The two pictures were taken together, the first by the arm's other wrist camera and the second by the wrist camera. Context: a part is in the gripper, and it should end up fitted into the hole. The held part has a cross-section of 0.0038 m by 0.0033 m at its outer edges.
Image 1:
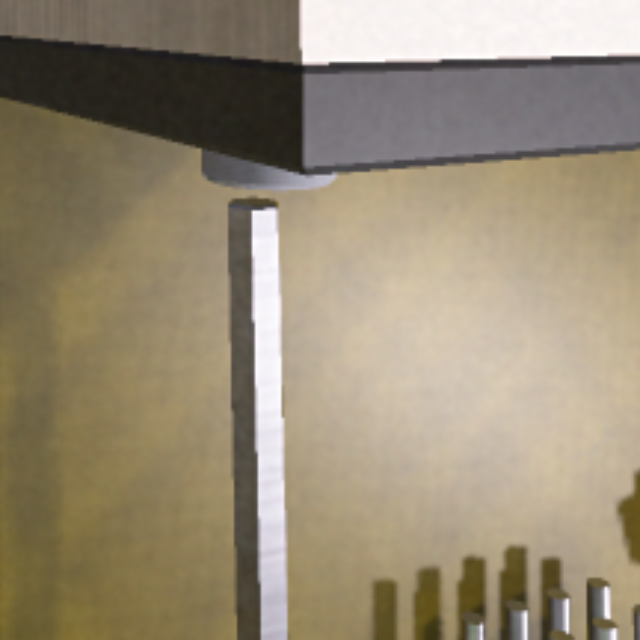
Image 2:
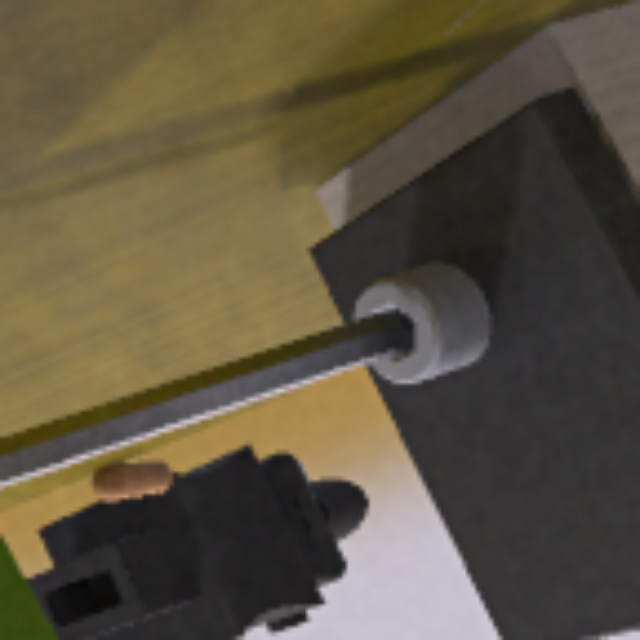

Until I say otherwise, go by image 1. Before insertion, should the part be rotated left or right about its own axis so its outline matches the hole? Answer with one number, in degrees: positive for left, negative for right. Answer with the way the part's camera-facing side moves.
-5
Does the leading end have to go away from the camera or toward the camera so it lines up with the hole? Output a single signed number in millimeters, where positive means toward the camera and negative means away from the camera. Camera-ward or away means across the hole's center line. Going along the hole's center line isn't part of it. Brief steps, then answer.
Image 1: leading end at (252, 201), hole at (268, 179)
Image 2: leading end at (390, 332), hole at (392, 332)
Let g be the gap along the axis, d the offset away from image 1's camera, and s the offset to the right in image 1
s ≈ -1.0 mm
In image 1 it looks 1.5 mm out along the axis: 0.99 g - 0.16 d = 1.5
In image 2 it looks -0.1 mm across the axis (down is positive): -0.76 d + 0.64 s = -0.1
Solving: g = 1.4 mm, d = -0.7 mm
So: -0.7
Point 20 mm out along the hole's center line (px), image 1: (270, 482)
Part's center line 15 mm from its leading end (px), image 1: (257, 429)
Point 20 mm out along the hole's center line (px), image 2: (194, 398)
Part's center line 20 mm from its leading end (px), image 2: (186, 400)
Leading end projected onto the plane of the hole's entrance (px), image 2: (403, 327)
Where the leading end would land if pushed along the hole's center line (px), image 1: (252, 181)
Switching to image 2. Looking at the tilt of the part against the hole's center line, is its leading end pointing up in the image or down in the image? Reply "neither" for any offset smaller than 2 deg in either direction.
neither
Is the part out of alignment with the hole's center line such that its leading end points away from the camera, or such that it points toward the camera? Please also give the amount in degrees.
Toward, 1 deg
